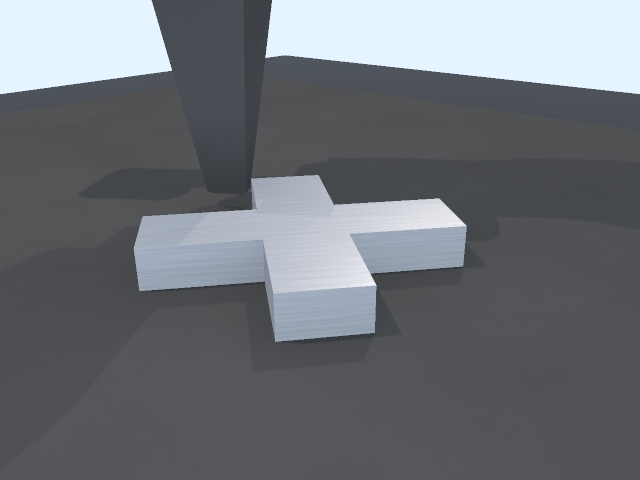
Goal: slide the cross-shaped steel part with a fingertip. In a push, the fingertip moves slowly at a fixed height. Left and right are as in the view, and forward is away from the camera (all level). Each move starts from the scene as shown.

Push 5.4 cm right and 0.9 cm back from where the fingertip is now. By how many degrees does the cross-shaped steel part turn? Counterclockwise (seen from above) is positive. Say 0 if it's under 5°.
-12

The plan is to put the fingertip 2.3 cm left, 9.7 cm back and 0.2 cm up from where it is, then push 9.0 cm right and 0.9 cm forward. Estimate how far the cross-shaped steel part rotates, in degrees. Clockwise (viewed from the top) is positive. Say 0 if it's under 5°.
-44

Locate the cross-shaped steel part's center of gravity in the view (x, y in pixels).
[301, 241]

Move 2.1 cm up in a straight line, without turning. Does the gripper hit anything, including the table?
No

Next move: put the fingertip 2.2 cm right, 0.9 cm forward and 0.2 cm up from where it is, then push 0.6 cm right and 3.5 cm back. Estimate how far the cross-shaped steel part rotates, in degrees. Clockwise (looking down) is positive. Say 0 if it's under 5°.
0

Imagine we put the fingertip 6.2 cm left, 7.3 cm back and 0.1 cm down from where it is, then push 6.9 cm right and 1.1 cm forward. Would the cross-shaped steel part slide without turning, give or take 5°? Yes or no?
Yes

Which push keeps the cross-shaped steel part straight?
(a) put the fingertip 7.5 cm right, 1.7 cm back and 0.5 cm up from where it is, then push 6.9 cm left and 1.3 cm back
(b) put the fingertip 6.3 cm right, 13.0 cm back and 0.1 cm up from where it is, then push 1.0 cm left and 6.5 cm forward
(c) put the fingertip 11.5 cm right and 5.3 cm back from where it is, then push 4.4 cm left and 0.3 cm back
(c)

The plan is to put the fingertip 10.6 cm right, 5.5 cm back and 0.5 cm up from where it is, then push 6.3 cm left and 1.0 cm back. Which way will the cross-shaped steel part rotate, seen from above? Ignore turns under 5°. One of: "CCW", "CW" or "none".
CW

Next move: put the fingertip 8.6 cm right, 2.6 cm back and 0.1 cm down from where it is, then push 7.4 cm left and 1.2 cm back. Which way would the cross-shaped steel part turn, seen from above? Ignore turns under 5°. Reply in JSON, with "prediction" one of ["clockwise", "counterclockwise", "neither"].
{"prediction": "counterclockwise"}

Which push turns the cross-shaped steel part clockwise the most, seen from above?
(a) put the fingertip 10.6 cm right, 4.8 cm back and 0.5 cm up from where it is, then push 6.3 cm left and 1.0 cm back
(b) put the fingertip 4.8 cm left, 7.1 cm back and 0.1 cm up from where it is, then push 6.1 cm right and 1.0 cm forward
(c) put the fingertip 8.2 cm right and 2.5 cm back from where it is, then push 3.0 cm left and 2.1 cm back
(c)

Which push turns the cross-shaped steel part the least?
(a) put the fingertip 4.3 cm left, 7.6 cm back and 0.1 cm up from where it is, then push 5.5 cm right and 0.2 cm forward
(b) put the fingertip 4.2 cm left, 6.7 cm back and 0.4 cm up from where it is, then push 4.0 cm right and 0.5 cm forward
(b)

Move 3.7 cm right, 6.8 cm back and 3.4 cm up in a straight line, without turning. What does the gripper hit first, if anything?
The cross-shaped steel part
